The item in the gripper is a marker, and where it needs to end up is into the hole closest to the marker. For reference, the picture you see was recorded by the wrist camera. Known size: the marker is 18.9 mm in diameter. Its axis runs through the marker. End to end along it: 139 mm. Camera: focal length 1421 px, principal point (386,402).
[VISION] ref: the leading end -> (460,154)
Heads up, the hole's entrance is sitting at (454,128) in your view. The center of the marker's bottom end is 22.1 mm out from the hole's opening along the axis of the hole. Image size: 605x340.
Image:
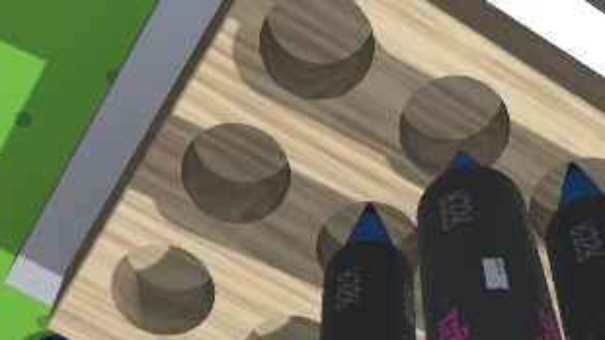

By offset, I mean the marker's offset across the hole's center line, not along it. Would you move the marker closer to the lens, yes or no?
No

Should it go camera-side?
No.
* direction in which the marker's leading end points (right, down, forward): [-0.01, -0.47, 0.89]

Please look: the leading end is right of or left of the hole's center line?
right

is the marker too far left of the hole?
no
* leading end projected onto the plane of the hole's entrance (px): (455,110)
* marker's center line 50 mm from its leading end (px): (477,252)
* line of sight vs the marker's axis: 18.2°
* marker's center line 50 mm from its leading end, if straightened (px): (475,281)

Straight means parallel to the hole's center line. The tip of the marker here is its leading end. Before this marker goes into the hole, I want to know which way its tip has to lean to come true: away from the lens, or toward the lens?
Toward the lens

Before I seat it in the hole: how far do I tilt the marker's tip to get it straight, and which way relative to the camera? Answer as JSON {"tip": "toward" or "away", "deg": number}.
{"tip": "toward", "deg": 5.9}
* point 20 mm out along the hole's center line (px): (459,169)
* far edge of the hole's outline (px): (460,179)
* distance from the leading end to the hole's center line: 4.0 mm
